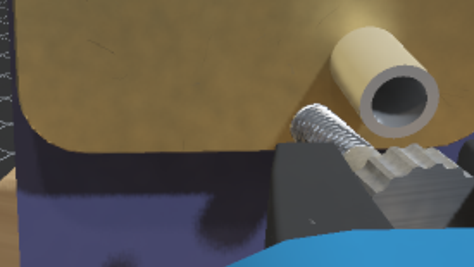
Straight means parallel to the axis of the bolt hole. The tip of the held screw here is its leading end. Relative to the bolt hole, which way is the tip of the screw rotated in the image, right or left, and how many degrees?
Left, 11.0 degrees
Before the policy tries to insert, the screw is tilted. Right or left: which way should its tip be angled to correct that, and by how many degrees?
Right, 11.0 degrees
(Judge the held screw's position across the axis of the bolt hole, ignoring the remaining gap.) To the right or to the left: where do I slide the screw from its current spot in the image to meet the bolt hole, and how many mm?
To the right, 13.7 mm
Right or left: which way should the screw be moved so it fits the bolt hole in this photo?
right
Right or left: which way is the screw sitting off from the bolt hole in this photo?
left
